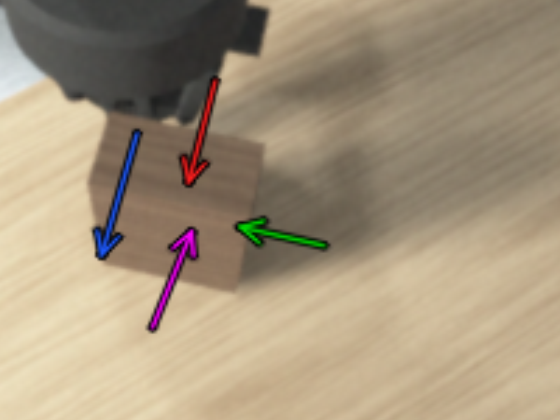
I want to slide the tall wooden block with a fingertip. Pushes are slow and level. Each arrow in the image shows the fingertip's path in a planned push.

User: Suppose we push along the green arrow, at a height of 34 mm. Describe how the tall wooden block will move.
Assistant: It slides along with almost no turn.
